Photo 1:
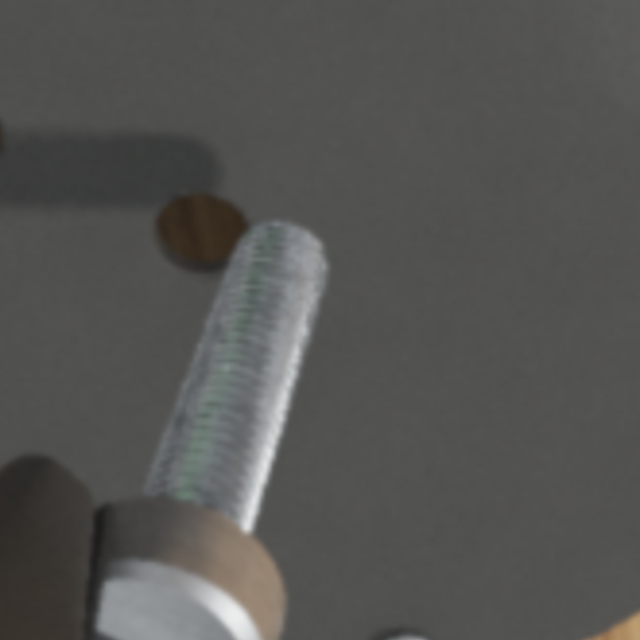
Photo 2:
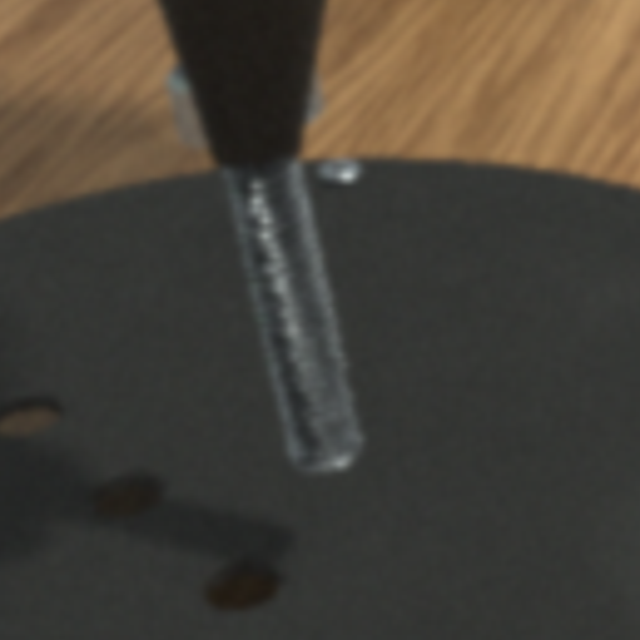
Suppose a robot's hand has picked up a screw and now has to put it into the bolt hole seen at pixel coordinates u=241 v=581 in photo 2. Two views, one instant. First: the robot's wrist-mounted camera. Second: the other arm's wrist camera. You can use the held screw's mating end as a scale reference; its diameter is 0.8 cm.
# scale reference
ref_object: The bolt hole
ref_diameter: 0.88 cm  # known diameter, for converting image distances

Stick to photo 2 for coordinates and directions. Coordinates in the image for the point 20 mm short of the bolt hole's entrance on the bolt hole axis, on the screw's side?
[219, 429]
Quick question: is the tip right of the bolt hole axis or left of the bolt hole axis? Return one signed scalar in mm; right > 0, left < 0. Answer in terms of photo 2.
11
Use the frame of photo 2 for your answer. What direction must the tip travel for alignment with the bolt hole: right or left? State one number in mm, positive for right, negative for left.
-11
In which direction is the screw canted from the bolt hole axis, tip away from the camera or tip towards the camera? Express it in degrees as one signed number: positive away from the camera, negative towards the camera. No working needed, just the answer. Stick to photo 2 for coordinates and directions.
-7
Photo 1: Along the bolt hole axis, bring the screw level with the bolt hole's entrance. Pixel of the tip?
[289, 168]
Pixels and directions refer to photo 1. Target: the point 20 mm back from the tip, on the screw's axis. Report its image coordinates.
[231, 409]
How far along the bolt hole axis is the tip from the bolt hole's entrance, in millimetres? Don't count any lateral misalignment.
14 mm
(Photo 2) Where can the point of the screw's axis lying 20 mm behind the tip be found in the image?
[289, 288]
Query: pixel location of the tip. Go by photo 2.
[327, 455]
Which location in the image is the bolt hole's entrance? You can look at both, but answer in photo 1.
[201, 237]
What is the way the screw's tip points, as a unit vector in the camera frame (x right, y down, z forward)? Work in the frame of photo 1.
[0.15, -0.39, 0.91]
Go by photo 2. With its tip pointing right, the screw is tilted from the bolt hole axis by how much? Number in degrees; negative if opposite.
5
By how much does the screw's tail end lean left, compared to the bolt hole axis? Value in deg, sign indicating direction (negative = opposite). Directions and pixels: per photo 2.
5
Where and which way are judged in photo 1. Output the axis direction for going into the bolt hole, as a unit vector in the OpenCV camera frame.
[0.01, -0.43, 0.90]
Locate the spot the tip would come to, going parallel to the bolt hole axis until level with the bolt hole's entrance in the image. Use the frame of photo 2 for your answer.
[339, 558]
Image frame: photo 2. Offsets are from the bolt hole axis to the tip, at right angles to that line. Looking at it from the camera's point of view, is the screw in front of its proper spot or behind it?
behind
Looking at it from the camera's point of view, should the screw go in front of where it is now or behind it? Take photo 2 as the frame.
front
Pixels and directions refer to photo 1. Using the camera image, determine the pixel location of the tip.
[282, 260]
